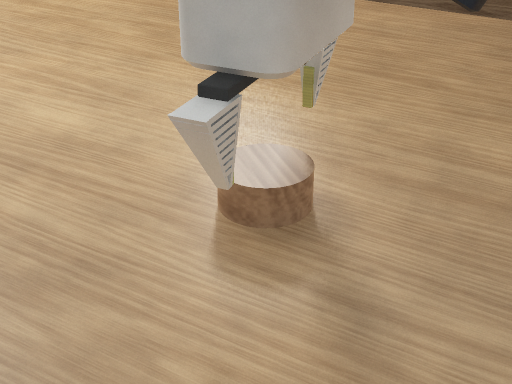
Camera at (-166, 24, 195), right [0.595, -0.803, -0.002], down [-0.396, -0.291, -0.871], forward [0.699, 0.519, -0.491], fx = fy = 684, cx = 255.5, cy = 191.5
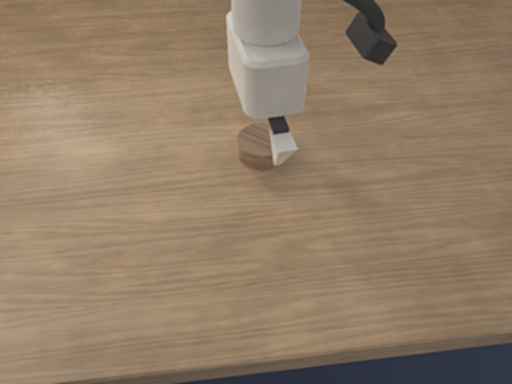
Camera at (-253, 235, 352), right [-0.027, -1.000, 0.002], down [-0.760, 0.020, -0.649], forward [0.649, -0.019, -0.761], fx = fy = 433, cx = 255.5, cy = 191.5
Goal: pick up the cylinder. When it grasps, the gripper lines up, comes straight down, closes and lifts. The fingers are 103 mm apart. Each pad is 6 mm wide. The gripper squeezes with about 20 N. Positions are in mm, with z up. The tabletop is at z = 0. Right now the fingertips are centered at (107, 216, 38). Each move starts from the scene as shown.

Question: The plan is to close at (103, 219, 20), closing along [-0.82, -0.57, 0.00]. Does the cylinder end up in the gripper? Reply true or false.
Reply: true

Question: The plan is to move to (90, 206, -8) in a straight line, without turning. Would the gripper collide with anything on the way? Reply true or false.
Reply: true

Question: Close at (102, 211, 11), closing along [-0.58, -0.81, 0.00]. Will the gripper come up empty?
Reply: No.

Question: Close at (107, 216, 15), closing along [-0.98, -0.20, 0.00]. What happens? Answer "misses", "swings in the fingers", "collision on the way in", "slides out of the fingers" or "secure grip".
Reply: secure grip

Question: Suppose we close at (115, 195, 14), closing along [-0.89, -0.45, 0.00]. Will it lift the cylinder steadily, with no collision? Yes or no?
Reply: No

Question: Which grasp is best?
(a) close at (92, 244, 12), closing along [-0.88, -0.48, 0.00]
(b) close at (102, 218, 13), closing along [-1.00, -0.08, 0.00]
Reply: (b)

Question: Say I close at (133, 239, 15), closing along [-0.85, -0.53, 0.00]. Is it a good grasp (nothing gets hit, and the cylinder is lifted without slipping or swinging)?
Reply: No

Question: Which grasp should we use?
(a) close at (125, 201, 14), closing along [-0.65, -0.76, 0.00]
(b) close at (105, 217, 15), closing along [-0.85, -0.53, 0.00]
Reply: (b)

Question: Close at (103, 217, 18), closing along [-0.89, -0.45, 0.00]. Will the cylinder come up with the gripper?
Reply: Yes
